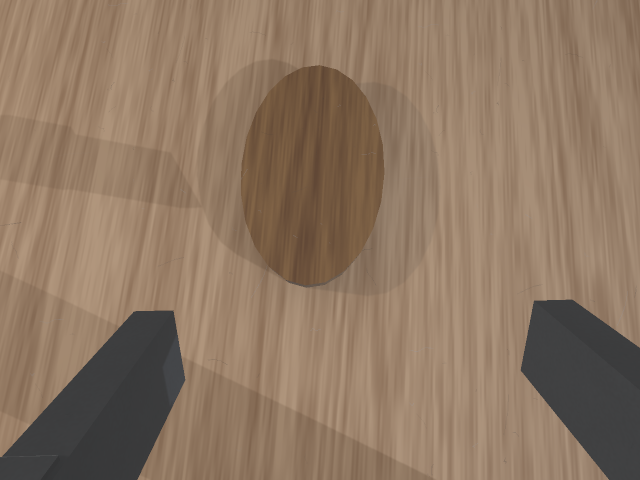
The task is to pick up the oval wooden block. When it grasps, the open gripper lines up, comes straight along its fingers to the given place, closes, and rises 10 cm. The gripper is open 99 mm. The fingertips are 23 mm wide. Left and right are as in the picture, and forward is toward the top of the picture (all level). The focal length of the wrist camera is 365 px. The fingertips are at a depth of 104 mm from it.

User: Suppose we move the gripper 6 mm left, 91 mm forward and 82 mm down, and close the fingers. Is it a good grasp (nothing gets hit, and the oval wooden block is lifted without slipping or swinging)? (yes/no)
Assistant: yes

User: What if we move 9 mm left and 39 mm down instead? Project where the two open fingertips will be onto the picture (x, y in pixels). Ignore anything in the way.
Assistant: (195, 336) and (448, 329)

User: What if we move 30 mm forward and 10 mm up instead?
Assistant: (175, 234) and (534, 225)

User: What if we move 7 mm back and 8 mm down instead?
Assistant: (188, 365) and (513, 356)

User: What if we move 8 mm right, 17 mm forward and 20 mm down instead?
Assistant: (228, 288) and (512, 281)

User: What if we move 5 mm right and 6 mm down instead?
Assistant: (202, 343) and (529, 334)

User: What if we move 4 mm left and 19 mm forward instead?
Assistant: (171, 279) and (506, 270)

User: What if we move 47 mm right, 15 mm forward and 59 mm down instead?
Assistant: (334, 298) and (552, 293)
